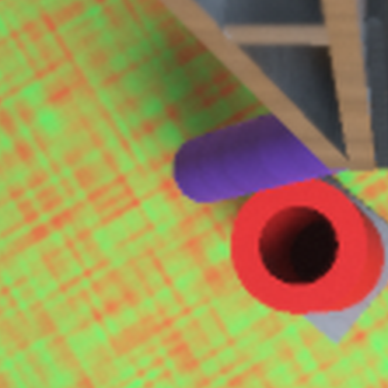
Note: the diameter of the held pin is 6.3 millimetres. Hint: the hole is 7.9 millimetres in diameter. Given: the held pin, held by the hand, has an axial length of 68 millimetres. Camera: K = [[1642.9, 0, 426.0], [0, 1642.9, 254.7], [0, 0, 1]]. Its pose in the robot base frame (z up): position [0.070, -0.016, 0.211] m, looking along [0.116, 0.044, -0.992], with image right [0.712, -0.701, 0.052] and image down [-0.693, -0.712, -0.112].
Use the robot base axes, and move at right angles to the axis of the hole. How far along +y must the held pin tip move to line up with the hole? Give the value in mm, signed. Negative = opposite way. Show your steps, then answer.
Move right ≈ 8.2 mm, along [0.71, -0.70, 0.07]
Move down in the image ≈ 6.9 mm, along [-0.70, -0.71, -0.08]
y: 8.2 × -0.7 + 6.9 × -0.71 = -10.6 mm
So: -10.6
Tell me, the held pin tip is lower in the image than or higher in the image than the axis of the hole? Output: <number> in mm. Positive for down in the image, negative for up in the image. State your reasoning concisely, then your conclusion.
Tip at (203, 169), hole at (298, 245)
Gap along the axis ≈ 7.8 mm
Pushed straight in, it lands at (216, 176)
Its miss has a component of 69.5 px up in the image
Scale that way ≈ 10.1 px/mm
Offset = 69.5 / 10.1 = 6.9 mm
So: -6.9
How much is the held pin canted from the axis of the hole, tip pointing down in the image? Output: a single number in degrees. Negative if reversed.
3
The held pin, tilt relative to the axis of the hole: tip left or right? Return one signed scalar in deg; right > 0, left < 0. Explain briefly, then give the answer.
Tip at (203, 169)
10 mm back along its center line: (249, 157)
If it were straight, that would be at (186, 160)
The difference has a component of 60.7 px right
At about 11.25 px/mm, that's 60.7 / 11.25 = 5.4 mm
Its back end leans asin(5.4 / 10) = 33° that way, so its tip points left
So: -33
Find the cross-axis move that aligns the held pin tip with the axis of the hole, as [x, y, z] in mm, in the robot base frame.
[1.0, -10.7, 0.0]
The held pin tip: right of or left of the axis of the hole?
left
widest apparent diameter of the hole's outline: 80 px
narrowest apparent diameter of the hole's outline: 79 px
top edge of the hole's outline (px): (298, 205)
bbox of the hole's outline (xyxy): [258, 205, 338, 285]
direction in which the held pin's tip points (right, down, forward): [-0.52, 0.07, 0.85]
